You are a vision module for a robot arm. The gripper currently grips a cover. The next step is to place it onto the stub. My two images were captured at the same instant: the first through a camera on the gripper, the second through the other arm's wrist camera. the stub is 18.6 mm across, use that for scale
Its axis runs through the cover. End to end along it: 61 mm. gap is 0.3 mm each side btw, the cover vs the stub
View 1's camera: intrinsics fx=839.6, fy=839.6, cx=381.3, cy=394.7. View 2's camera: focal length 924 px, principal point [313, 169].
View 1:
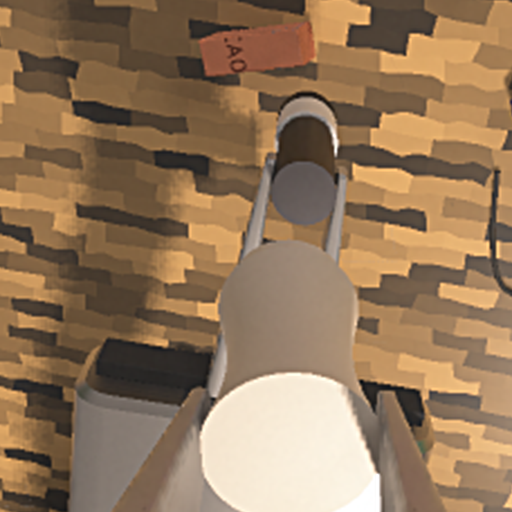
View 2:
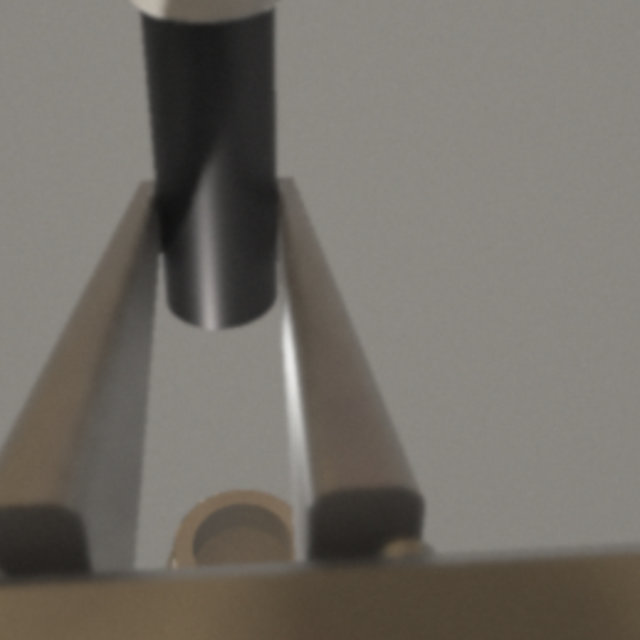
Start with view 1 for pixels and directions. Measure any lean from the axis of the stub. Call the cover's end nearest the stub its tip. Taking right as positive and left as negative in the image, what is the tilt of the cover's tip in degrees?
-2°

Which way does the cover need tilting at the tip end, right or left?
Right

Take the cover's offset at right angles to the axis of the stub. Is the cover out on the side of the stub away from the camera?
Yes

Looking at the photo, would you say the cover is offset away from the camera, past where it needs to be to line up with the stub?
Yes

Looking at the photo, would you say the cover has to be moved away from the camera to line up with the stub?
No

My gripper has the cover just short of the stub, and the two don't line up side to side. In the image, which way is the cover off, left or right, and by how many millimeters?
Left, 2.3 mm

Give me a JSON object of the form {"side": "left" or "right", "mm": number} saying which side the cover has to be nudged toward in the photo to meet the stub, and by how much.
{"side": "right", "mm": 2.3}

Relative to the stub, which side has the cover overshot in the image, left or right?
Left
